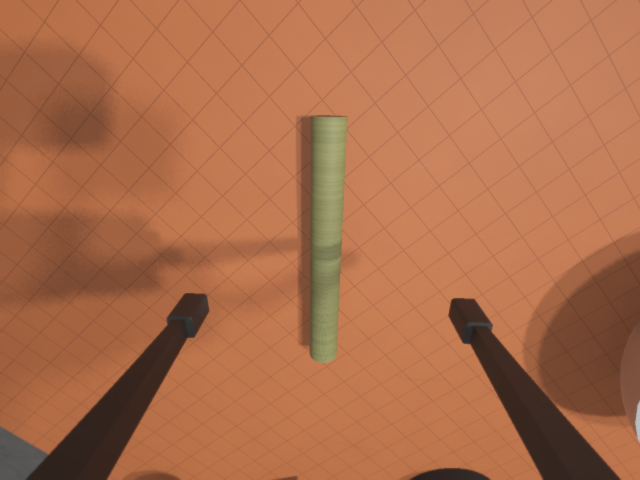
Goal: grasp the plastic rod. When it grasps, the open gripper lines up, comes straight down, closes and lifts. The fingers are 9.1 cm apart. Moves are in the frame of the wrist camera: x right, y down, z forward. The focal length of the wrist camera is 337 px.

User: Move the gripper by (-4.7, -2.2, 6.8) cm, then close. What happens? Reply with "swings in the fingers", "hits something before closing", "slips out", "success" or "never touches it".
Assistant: hits something before closing
